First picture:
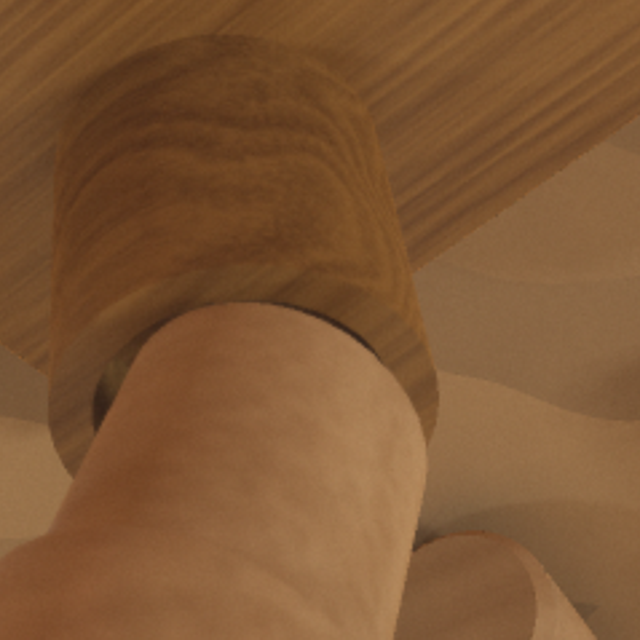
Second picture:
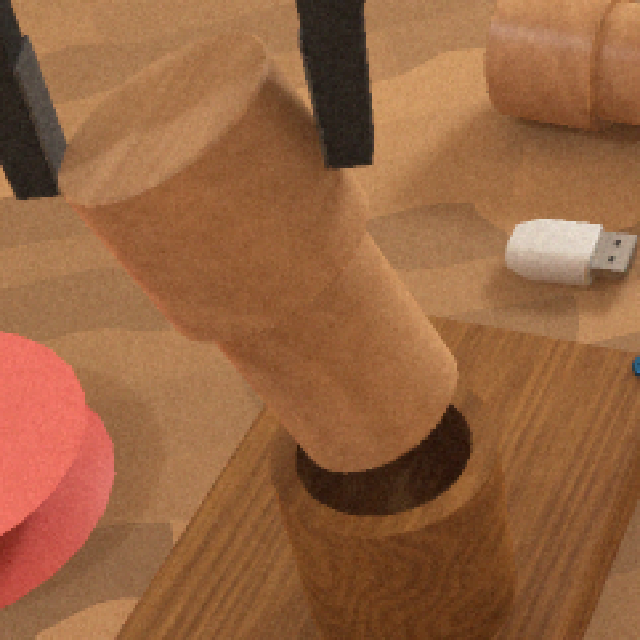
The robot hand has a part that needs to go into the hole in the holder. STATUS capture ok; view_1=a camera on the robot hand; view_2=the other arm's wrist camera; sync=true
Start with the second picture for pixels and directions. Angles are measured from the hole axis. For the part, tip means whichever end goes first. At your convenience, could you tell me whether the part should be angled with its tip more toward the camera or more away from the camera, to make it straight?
Away
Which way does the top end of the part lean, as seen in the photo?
Left
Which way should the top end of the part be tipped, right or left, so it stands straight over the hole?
It should be tipped right.
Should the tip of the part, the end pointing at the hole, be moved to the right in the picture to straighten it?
No
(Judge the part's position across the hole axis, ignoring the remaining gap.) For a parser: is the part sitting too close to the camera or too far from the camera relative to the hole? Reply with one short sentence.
It is too far from the camera.
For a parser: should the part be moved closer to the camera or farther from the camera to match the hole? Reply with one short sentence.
It should be moved closer to the camera.
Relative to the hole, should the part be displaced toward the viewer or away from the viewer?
Toward the viewer
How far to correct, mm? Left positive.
1.7 mm
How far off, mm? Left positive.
-1.7 mm
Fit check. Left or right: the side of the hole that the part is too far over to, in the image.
Right
